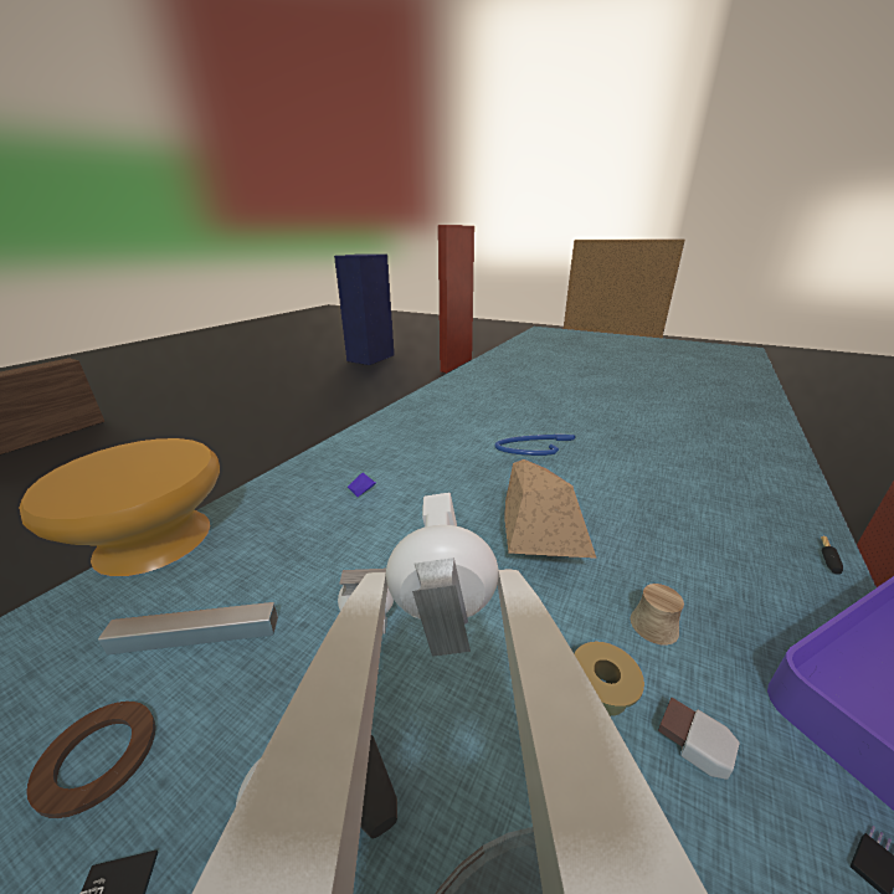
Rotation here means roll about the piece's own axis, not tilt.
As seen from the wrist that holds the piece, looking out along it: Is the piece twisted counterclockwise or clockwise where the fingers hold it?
Counterclockwise

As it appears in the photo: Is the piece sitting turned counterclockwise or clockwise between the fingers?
Counterclockwise

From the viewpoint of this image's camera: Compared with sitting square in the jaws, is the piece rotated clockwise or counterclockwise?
Counterclockwise
